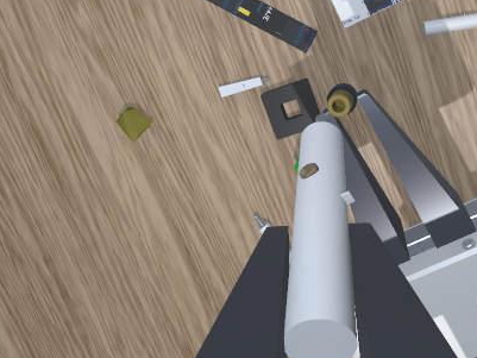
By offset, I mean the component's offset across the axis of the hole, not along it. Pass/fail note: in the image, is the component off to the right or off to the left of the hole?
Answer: Off to the left
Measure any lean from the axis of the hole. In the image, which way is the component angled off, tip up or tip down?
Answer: Tip up
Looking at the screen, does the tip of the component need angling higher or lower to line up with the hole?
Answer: Lower
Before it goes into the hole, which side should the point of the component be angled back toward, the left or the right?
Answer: It should be angled back toward the right.
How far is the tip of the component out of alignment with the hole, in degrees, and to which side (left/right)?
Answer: 6.4 degrees, left
